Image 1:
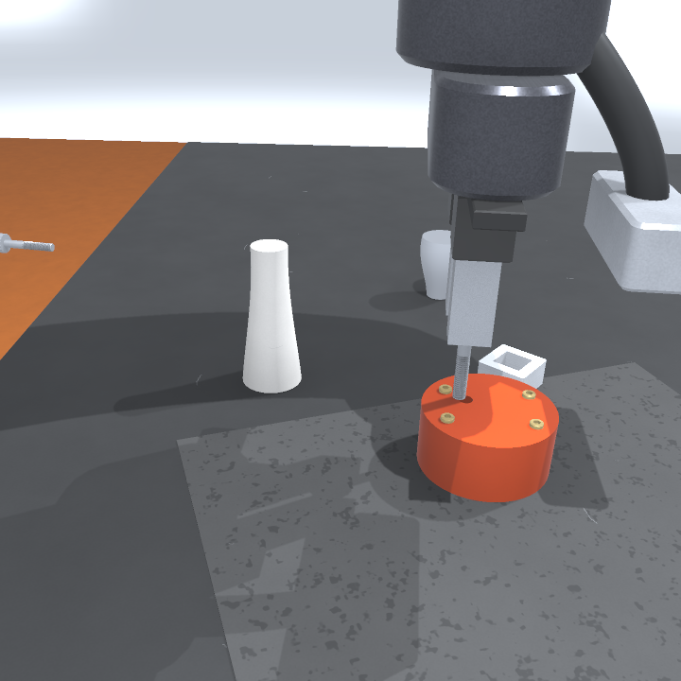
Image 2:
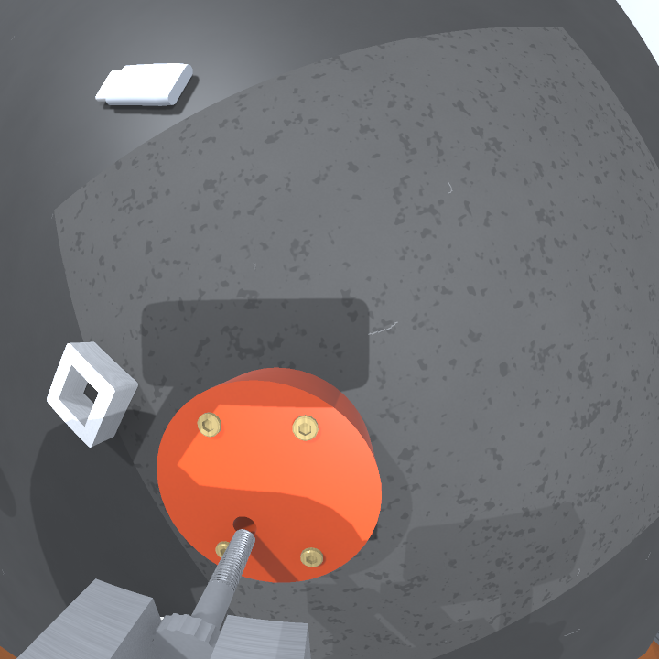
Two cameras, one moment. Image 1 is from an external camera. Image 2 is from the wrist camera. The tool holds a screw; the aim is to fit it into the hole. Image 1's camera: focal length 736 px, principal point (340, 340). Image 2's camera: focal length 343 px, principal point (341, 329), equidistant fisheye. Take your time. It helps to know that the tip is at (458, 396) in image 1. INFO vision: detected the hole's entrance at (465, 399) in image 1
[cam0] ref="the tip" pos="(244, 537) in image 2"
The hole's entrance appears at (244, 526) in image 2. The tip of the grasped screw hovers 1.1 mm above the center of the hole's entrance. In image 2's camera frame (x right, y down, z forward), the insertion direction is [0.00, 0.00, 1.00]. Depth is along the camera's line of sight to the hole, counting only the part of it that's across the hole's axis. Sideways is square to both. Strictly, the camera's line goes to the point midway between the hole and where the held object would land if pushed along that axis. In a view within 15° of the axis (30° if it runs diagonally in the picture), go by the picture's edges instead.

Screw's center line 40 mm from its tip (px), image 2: (192, 650)
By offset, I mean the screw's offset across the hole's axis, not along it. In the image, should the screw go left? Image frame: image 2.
Yes
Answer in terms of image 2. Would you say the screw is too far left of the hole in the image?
No
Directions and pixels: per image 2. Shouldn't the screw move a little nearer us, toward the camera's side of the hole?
Yes
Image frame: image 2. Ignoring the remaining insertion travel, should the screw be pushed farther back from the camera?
No.
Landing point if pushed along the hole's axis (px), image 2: (245, 535)
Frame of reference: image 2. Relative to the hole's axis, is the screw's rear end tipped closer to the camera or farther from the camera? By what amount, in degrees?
0°
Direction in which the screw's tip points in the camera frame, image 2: [0.00, 0.00, 1.00]
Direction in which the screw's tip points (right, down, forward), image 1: [-0.02, 0.89, 0.46]
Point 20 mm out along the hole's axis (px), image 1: (470, 360)
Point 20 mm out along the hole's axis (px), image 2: (222, 572)
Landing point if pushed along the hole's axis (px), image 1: (458, 398)
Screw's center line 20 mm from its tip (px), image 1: (463, 357)
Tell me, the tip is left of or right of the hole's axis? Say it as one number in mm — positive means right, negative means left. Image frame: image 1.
-3
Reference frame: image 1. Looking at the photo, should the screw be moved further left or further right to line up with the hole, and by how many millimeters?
Further right, 3 mm
